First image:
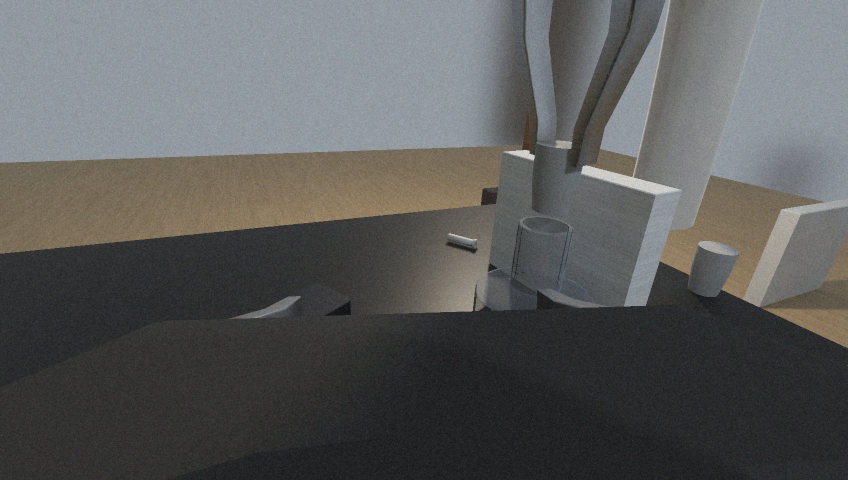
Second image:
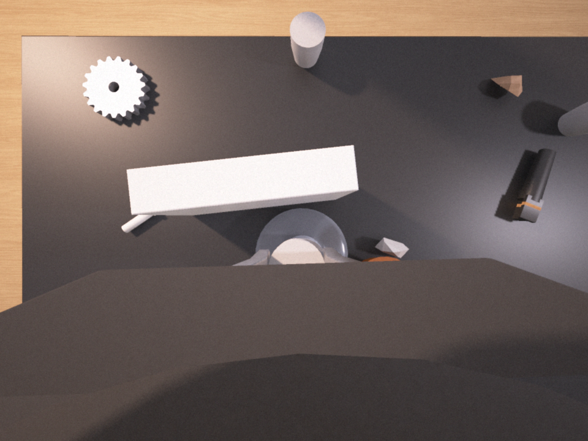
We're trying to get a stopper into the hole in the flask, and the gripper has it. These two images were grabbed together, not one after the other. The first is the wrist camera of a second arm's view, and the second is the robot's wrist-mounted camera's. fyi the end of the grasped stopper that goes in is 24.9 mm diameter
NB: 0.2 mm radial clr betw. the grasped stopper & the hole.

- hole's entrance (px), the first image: x=545, y=224
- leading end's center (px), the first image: x=549, y=209
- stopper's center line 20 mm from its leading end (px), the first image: x=555, y=175
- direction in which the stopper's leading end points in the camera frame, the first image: [-0.04, 0.91, 0.41]
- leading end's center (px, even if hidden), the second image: x=296, y=257
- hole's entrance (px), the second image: x=303, y=263
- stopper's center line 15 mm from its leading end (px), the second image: x=296, y=260
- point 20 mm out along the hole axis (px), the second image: x=304, y=269
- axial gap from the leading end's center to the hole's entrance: 6.8 mm
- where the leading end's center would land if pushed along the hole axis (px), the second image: x=296, y=255
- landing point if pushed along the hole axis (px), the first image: x=547, y=221
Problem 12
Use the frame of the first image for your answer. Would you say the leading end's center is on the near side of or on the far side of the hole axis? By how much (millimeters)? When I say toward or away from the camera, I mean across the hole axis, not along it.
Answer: 6.7 mm to the far side
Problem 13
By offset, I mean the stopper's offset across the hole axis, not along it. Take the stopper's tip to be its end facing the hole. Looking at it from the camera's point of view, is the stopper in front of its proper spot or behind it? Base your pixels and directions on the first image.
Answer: behind
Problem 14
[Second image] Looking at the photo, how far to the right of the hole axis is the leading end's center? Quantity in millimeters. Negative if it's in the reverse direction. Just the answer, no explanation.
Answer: -4.4
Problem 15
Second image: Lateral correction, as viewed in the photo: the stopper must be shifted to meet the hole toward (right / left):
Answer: Right
